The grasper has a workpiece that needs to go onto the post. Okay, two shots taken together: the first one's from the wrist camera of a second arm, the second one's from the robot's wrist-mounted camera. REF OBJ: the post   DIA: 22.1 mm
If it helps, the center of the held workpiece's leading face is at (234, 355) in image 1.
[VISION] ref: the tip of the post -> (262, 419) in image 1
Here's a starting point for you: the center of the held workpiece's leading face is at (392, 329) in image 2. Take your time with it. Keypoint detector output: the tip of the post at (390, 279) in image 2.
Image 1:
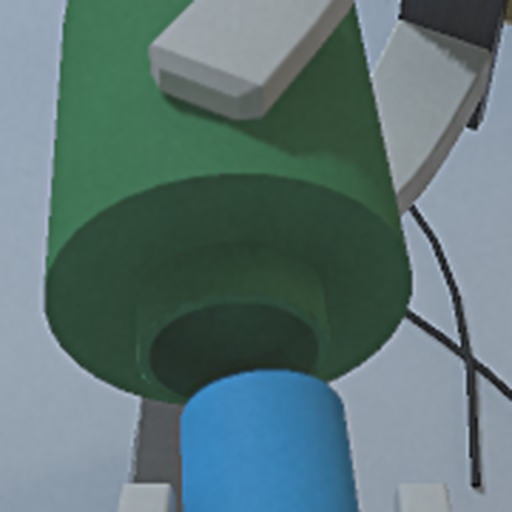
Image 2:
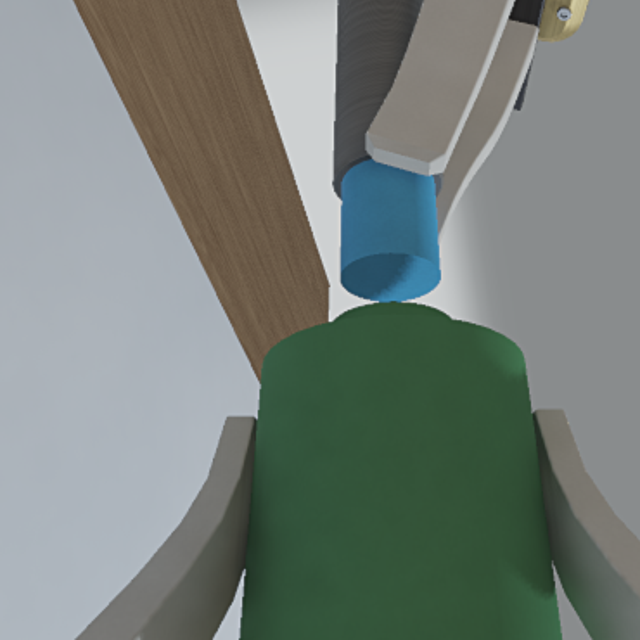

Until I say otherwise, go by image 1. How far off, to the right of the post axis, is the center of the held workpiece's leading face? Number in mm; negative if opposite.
-3.3
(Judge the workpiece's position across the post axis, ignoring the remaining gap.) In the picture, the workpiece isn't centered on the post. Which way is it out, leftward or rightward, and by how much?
Leftward, 3.3 mm
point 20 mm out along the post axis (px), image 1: (252, 302)
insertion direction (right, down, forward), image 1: [0.09, 0.72, -0.69]
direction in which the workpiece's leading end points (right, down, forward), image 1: [0.09, 0.72, -0.69]
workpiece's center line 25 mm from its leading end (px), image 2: (395, 448)
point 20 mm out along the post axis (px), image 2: (392, 365)
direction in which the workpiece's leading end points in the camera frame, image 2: [-0.01, -0.84, 0.55]
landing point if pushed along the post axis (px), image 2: (391, 286)
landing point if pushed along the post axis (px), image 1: (238, 419)
